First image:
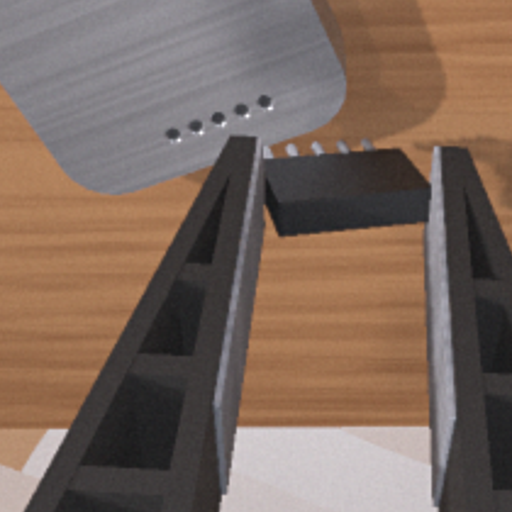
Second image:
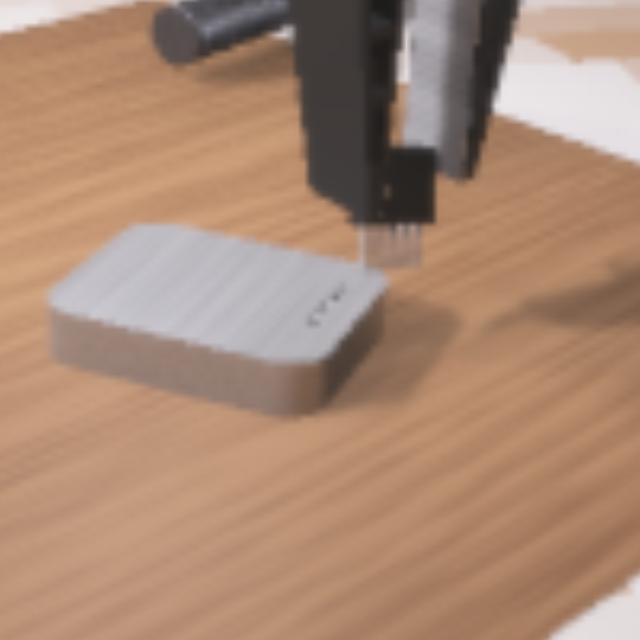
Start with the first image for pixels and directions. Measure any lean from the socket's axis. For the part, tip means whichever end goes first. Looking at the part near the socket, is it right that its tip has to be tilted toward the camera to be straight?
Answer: Yes
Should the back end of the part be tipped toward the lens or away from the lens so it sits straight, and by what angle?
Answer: Away from the lens, 15.2°
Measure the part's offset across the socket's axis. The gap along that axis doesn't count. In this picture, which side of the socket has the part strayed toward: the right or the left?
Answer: It has strayed toward the right.
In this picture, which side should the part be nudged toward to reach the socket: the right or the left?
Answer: It should be nudged toward the left.
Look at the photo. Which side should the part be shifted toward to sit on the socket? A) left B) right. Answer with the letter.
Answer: A
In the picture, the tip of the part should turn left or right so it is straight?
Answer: right
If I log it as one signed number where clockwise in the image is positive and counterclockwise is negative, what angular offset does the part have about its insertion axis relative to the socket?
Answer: 24.0°
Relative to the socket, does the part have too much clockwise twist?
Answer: Yes.
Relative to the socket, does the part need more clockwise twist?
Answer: No.
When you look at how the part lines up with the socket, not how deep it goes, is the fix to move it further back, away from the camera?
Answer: No
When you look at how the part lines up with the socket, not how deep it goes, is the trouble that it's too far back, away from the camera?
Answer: Yes
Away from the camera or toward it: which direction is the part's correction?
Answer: Toward the camera.
